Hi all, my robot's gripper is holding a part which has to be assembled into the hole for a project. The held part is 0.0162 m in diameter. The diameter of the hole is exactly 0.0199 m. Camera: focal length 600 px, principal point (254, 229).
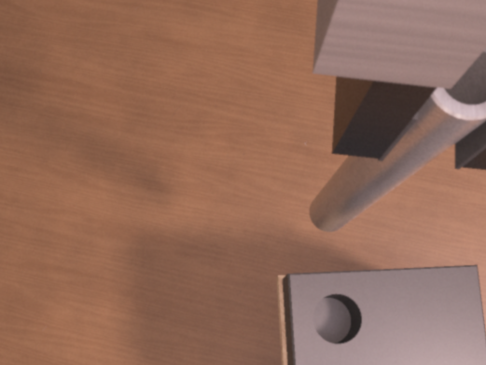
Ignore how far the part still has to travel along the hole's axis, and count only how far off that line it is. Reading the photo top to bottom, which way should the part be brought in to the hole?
Toward the bottom
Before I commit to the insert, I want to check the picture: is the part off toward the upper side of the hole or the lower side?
It's off toward the upper side in the picture.
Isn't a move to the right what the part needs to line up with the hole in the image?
Yes
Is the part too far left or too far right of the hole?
left
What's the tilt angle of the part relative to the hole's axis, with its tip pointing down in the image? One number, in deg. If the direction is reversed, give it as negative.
-2
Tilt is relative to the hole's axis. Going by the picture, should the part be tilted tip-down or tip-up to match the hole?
tip-down
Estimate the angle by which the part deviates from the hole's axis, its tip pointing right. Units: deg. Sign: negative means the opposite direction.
0
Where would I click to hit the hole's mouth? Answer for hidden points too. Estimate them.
(337, 318)
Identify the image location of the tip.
(328, 212)
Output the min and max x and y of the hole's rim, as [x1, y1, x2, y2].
[312, 293, 361, 343]
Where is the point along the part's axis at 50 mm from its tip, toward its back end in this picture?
(356, 185)
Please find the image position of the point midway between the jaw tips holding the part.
(419, 127)
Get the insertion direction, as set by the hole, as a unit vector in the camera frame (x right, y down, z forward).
[-0.07, 0.19, 0.98]
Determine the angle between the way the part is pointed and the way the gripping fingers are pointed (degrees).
4°
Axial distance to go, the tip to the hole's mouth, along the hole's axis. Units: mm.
Can't tell exactly when looking along the axis: about 0 to 15 mm. A look from the side would settle it.
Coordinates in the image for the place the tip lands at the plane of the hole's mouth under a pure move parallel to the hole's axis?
(327, 213)
